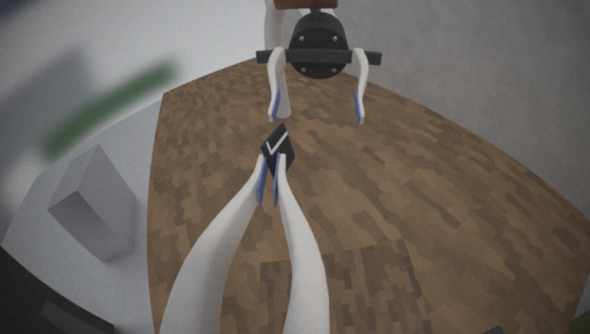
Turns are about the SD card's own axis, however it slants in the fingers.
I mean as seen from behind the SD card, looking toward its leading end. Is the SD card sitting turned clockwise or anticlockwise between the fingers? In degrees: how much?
anticlockwise, 18.2°

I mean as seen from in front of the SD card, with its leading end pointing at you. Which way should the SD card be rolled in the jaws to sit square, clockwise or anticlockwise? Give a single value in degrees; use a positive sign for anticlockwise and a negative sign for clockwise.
18.2

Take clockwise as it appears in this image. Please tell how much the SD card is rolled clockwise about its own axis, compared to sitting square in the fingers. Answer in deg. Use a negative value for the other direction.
-18.2

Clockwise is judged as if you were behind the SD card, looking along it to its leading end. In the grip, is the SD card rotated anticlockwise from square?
yes

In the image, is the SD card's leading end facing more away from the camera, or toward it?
away
